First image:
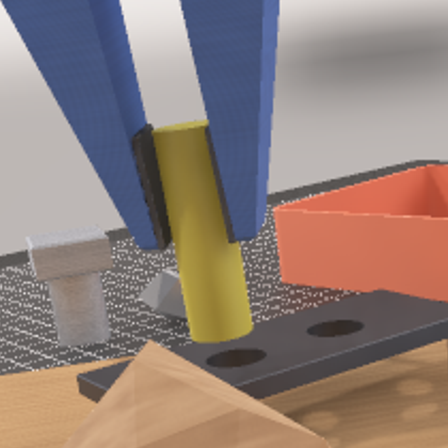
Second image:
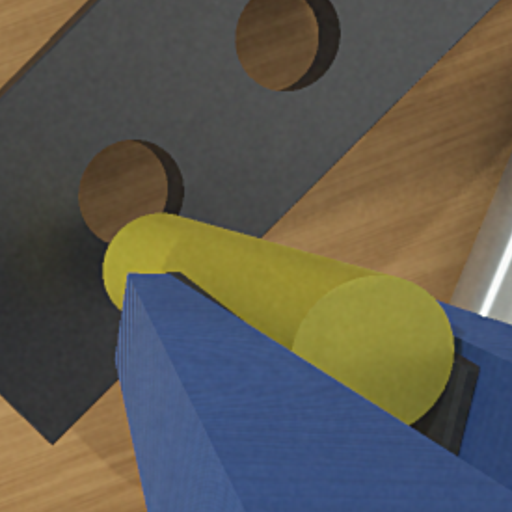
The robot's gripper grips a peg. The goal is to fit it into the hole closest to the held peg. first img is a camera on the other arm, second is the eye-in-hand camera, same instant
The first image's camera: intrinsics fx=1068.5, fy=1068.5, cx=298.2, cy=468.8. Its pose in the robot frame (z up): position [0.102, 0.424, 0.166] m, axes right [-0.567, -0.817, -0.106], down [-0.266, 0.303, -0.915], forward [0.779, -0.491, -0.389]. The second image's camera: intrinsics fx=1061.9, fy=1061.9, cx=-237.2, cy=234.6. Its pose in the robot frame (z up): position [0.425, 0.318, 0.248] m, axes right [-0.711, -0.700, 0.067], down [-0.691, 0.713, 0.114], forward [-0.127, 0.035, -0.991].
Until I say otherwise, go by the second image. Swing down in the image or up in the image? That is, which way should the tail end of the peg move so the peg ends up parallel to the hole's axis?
up
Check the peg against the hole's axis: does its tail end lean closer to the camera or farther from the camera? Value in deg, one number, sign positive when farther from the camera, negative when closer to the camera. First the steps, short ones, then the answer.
If it were straight, the peg would be seen about 26° from end-on
It's seen about 24° from end-on
Its tail end leans 26 - 24 = 2° closer to the camera, so its tip points farther from the camera
So: -2
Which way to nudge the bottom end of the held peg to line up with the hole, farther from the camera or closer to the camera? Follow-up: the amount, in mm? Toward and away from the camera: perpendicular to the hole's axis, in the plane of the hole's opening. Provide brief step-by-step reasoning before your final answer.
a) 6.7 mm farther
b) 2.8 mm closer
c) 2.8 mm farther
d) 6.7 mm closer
The second image: tip at (157, 268), hole at (131, 193)
The first image: tip at (222, 332), hole at (236, 357)
Let g be the gap along the axis, d the offset away from the second image's camera, and s the offset downward in the second image
s ≈ 10.5 mm
In the second image it looks 6.2 mm out along the axis: 0.4 g + 0.92 d - 0.07 s = 6.2
In the first image it looks 7.5 mm out along the axis: 0.96 g - 0.14 d - 0.25 s = 7.5
Solving: g = 11.0 mm, d = 2.8 mm
So: b
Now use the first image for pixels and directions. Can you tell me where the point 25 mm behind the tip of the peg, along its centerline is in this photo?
(206, 243)
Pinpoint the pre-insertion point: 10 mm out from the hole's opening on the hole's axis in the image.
(231, 324)
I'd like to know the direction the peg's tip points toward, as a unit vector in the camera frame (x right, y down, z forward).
[0.14, 0.90, 0.40]
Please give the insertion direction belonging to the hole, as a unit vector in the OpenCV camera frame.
[0.11, 0.92, 0.39]
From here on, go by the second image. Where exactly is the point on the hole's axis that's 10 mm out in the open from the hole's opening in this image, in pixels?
(157, 198)
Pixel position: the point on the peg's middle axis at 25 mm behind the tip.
(233, 299)
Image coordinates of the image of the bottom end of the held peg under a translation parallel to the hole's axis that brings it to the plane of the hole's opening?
(129, 258)
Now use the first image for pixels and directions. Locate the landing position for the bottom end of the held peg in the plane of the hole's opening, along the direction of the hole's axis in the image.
(227, 369)
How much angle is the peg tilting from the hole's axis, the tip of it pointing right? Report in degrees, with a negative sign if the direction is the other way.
2
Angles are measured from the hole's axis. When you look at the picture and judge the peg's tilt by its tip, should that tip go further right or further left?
The tip should go further left.
